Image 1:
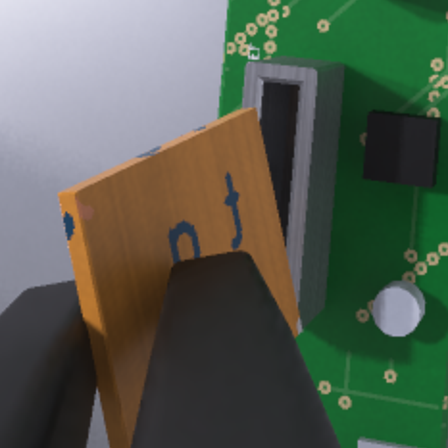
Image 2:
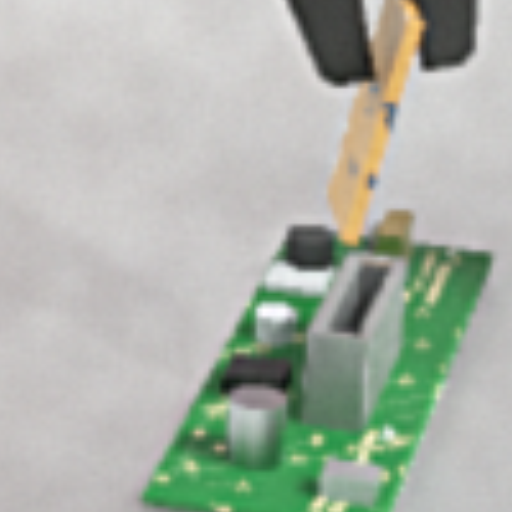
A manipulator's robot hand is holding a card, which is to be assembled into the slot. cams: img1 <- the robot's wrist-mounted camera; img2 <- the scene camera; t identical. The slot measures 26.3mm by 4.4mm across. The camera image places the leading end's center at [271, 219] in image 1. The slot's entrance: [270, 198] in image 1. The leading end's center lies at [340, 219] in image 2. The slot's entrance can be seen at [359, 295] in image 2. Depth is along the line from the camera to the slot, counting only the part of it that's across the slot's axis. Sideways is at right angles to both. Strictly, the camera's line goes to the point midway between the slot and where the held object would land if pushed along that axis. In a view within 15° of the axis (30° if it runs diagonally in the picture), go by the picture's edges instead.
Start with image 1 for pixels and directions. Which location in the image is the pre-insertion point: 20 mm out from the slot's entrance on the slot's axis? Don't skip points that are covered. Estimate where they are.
[214, 229]
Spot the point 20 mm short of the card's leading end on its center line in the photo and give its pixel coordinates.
[170, 283]
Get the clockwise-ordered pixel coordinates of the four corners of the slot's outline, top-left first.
[261, 81], [298, 85], [278, 317], [241, 311]
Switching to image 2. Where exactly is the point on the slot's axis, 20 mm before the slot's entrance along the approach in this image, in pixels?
[368, 161]
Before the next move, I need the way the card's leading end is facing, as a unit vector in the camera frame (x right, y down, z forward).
[-0.27, 0.93, 0.24]
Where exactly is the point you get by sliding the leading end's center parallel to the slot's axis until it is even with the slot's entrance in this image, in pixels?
[335, 291]
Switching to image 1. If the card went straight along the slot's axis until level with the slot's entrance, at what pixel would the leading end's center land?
[298, 202]
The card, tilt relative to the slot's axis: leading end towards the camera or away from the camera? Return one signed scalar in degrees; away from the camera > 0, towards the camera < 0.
-14.3
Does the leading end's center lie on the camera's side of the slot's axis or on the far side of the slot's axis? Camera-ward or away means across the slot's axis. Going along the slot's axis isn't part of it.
camera's side
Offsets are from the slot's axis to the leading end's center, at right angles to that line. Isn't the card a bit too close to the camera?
Yes
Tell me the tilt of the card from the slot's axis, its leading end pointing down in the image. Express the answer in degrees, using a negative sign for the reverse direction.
-1.1
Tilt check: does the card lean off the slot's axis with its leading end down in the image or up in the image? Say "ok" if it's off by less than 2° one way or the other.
ok
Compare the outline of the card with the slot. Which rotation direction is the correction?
Clockwise
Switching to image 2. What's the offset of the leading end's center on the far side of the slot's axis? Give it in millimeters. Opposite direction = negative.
0.6
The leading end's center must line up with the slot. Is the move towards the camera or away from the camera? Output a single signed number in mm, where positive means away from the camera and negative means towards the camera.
-0.6
